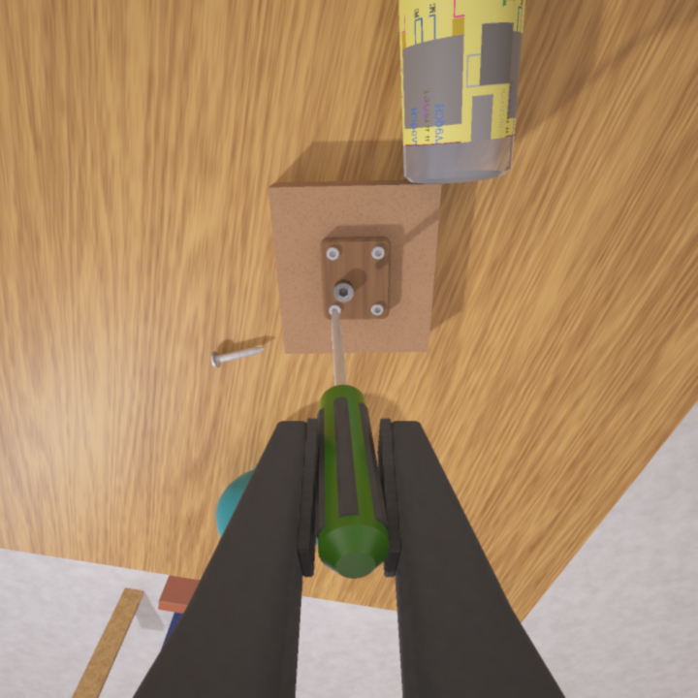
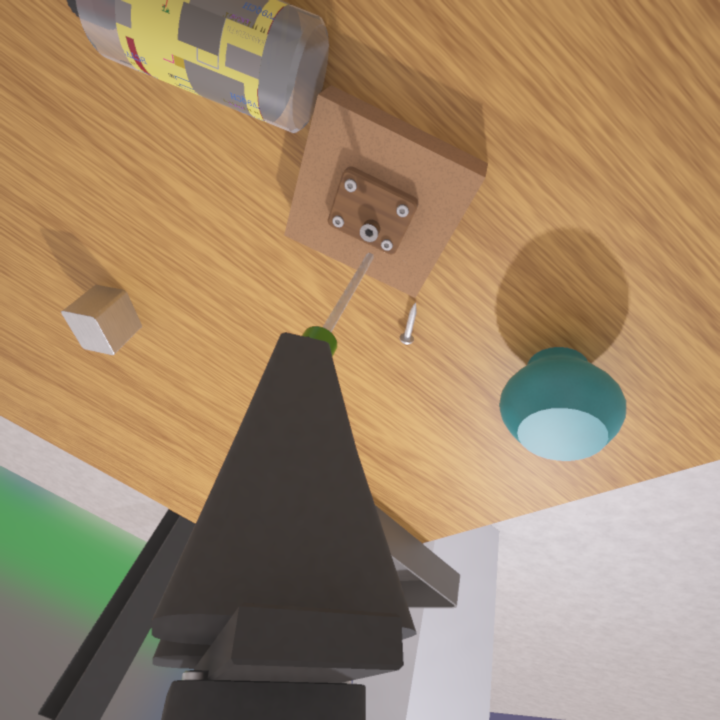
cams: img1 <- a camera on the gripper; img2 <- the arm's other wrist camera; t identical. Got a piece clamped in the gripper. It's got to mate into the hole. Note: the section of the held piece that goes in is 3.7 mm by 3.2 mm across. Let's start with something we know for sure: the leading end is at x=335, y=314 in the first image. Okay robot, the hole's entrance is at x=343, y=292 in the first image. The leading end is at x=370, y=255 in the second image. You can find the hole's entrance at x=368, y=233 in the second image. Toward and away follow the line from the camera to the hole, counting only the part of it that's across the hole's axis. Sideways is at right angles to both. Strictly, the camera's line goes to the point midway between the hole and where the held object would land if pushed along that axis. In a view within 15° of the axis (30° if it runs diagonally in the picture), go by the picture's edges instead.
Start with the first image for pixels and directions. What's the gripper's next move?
Swing the piece's tail end 3° to the left, pivoting on its leading end. Shift the piece 3 mm to the right and 5 mm toward the viewer. Then guide it straight in.
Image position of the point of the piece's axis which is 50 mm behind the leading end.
x=340, y=375
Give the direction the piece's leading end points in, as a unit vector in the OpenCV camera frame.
[-0.06, -0.44, 0.89]
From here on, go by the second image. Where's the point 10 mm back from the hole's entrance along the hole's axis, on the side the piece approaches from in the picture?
x=363, y=243
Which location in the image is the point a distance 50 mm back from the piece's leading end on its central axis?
x=335, y=315
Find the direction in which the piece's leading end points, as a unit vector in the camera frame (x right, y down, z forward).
[0.28, -0.62, 0.73]
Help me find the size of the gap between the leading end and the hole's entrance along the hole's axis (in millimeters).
11 mm
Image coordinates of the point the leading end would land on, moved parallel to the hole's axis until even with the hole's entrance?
x=376, y=244
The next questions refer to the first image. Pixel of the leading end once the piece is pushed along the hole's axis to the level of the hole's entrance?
x=336, y=304
